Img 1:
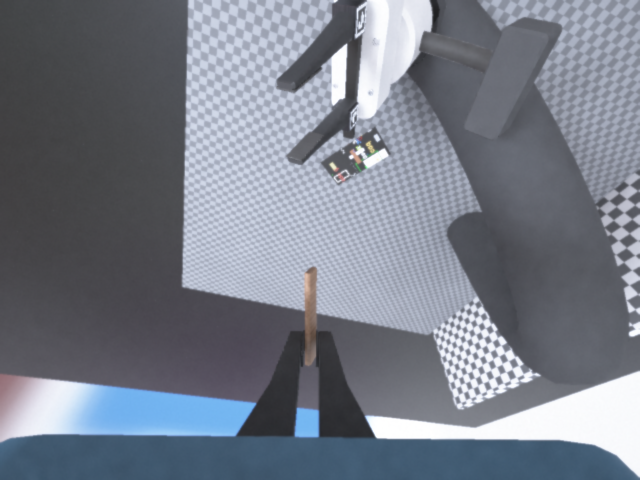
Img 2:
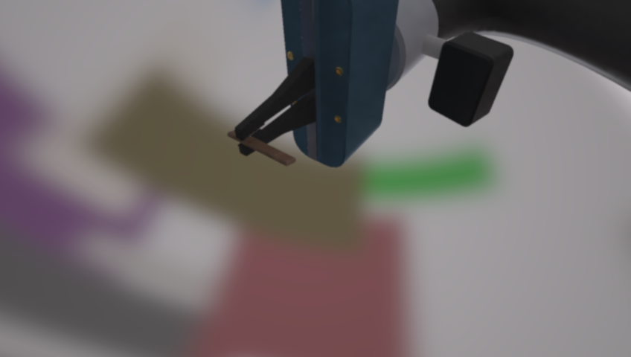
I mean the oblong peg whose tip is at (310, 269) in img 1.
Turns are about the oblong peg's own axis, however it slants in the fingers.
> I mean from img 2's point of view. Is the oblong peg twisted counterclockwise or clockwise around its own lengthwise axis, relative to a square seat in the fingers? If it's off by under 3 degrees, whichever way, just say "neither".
clockwise
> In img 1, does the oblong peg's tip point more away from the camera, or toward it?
toward
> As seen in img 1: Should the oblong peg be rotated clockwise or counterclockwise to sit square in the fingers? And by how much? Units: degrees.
counterclockwise, 20 degrees
